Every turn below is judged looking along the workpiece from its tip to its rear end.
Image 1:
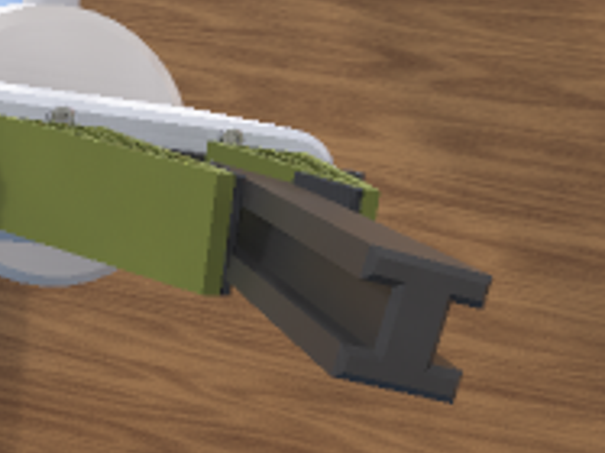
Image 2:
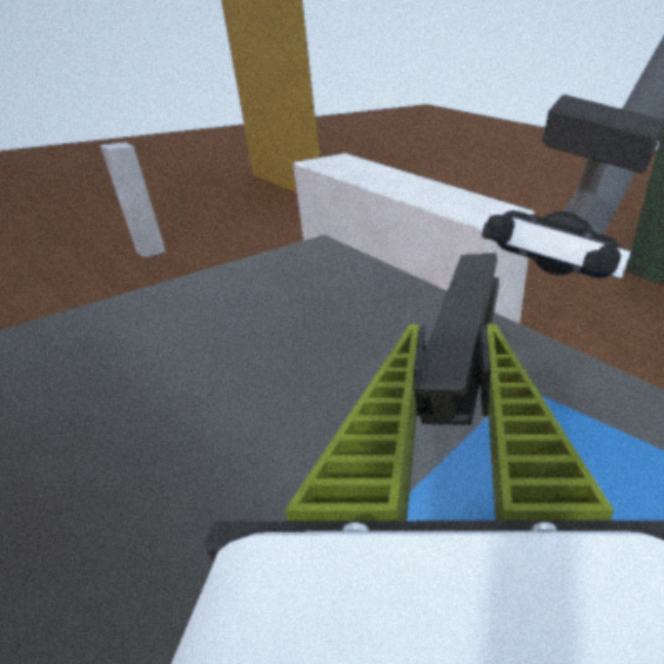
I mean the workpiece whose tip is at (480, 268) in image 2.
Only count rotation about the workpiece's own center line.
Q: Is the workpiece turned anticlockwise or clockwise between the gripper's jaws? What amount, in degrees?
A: clockwise, 8 deg
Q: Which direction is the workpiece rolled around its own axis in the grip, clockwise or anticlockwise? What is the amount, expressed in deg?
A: clockwise, 8 deg
